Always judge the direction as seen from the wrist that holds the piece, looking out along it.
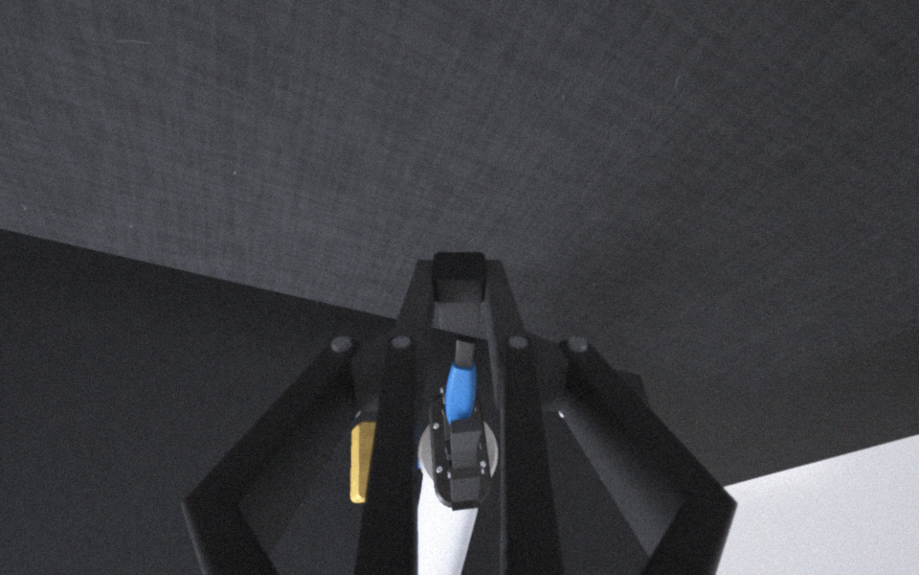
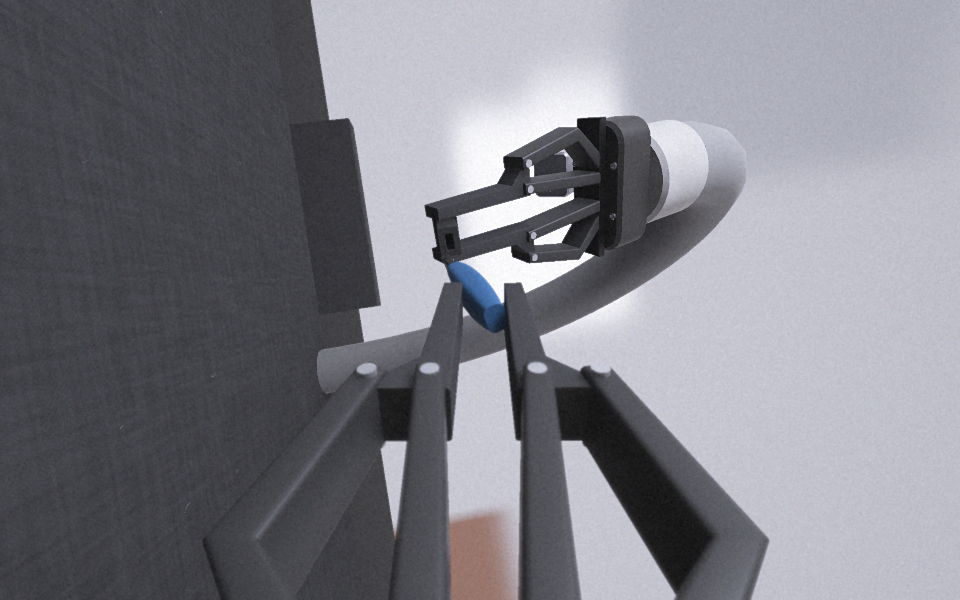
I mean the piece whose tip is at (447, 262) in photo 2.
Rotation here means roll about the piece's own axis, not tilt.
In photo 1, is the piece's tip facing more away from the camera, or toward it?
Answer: toward
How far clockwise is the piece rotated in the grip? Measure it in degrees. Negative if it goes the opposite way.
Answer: -19
